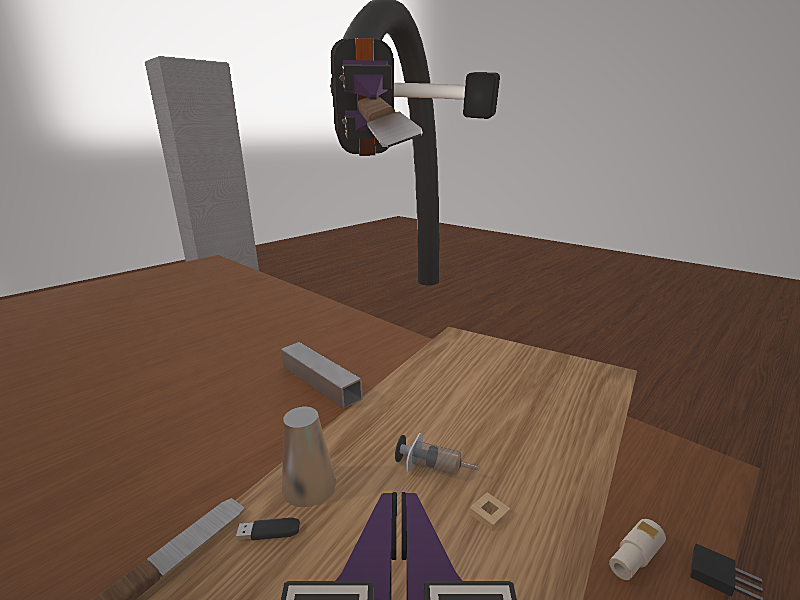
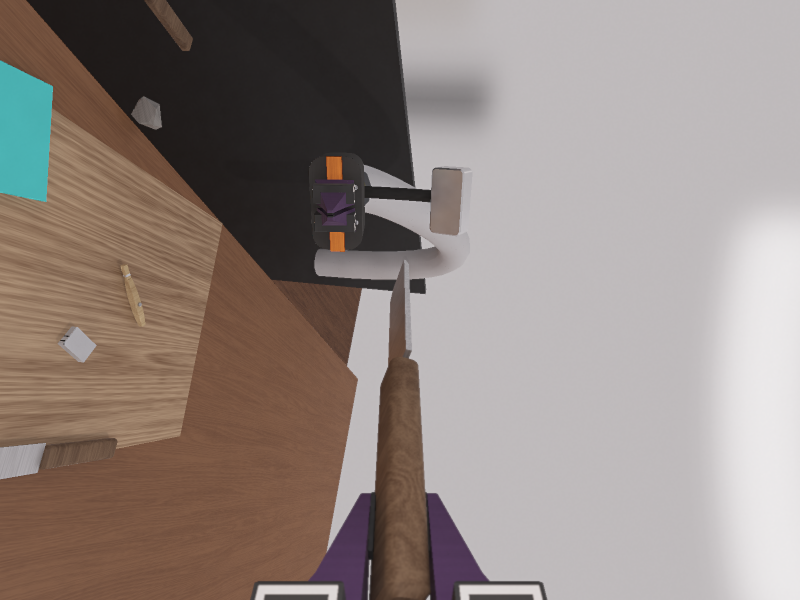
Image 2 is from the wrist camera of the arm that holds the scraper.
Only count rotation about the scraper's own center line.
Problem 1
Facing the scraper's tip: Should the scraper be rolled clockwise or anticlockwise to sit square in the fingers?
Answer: Clockwise

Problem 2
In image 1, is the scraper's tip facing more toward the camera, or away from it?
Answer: Toward
